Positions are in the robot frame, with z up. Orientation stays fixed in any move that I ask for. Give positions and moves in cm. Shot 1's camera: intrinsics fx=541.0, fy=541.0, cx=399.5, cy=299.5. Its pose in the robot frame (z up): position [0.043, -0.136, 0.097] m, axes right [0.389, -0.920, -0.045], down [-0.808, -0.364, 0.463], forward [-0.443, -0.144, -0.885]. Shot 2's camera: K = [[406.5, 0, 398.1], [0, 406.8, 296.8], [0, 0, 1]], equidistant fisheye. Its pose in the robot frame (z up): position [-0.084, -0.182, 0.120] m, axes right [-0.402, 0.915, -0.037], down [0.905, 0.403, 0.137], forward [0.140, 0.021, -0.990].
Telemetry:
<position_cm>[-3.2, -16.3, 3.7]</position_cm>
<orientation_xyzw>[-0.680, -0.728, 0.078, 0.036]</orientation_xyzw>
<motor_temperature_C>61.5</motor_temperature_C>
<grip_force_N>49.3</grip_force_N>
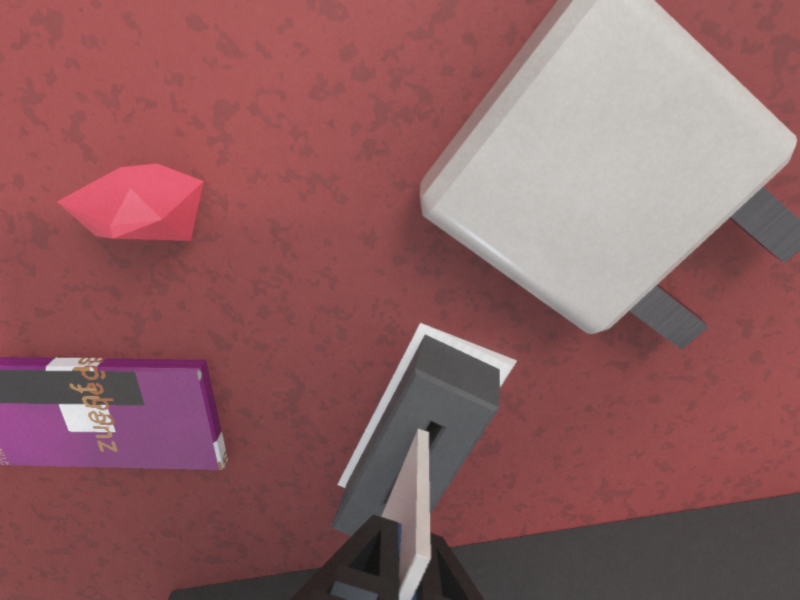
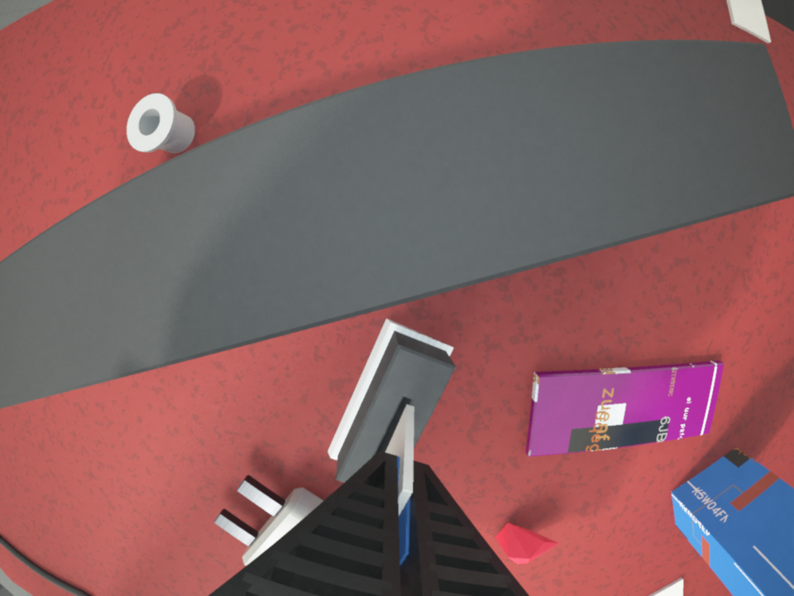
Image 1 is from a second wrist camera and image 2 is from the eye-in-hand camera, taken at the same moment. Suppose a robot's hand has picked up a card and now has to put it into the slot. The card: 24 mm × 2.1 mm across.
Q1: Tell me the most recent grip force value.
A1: 49.3 N
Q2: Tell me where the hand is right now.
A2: [-3.2, -16.3, 3.7]
